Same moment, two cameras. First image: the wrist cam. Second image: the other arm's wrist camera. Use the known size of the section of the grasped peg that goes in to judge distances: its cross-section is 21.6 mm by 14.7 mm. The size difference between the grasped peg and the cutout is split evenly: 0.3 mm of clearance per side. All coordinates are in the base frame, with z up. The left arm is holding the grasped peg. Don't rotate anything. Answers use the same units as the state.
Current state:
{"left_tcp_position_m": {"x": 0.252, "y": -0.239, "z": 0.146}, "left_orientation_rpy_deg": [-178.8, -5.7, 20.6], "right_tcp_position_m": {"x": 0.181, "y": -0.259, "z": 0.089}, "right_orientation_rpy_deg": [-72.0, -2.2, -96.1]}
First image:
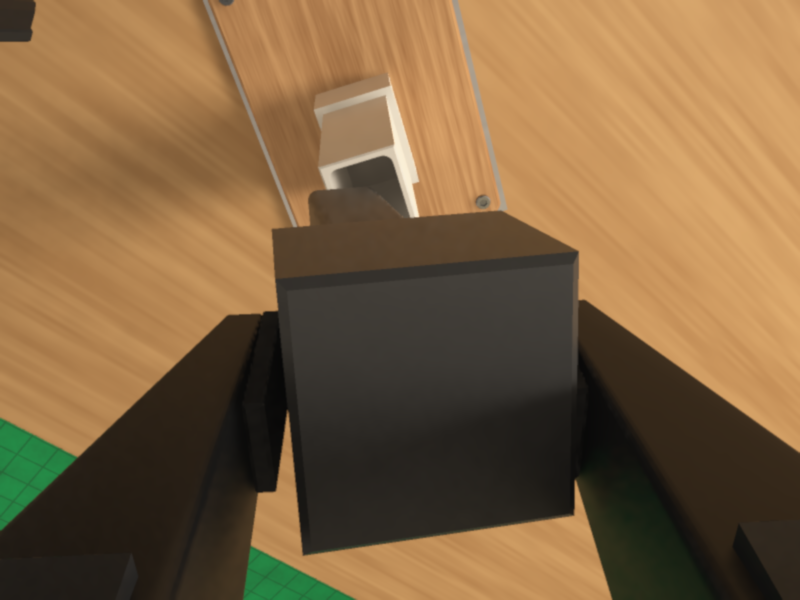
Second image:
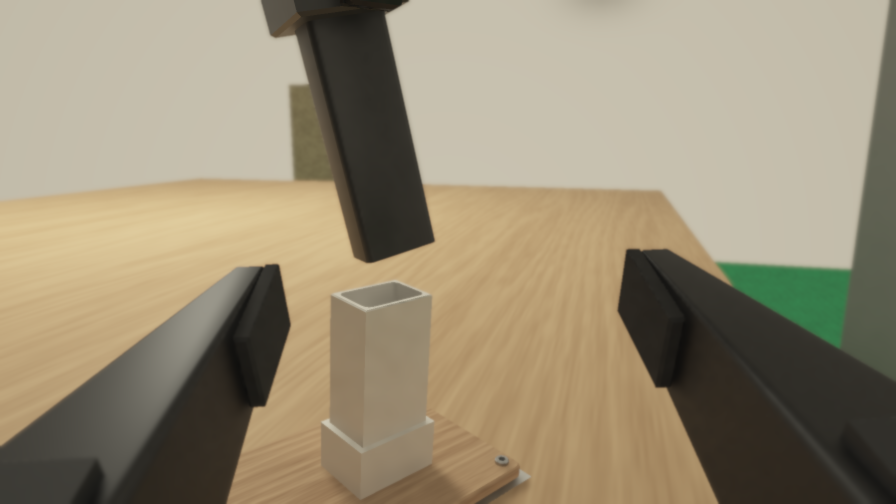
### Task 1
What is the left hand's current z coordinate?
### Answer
0.146
